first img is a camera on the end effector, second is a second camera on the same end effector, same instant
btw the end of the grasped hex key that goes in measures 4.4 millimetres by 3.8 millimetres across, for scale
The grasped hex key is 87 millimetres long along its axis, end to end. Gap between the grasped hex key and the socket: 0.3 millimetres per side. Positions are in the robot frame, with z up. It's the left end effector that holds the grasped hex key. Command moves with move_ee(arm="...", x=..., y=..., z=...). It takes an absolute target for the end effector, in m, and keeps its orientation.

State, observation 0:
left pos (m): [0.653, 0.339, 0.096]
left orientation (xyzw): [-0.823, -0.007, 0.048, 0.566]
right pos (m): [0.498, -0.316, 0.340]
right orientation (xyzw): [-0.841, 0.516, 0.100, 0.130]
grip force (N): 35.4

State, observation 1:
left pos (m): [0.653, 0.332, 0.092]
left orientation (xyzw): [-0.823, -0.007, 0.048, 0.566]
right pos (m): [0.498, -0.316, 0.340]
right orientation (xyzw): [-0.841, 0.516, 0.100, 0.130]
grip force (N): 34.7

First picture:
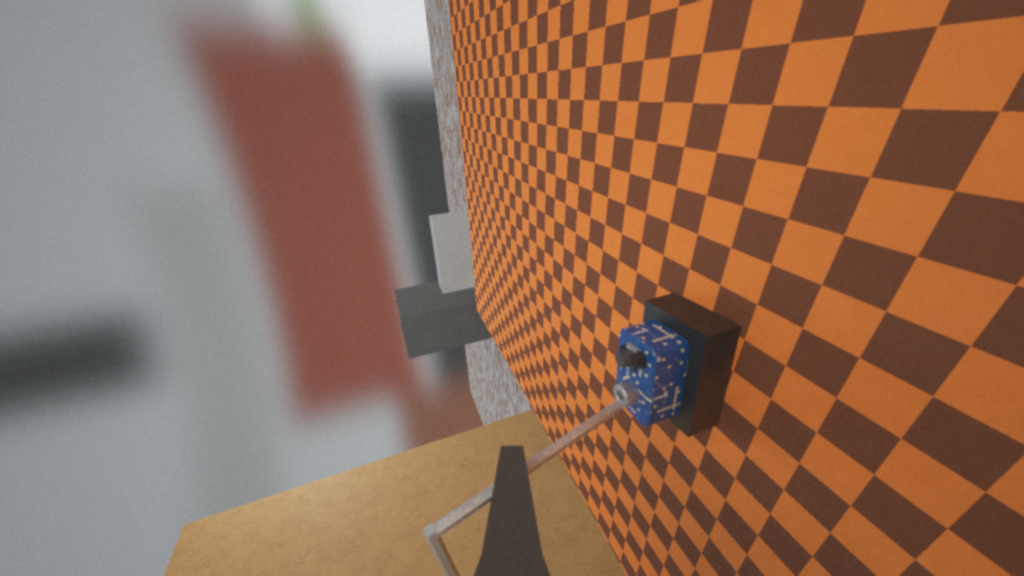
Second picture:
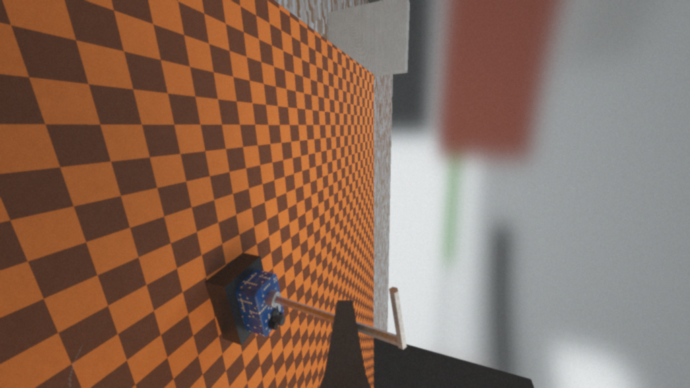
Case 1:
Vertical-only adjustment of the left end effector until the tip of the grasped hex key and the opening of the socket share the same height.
move_ee(arm="left", x=0.653, y=0.332, z=0.090)
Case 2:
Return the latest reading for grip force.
34.7 N
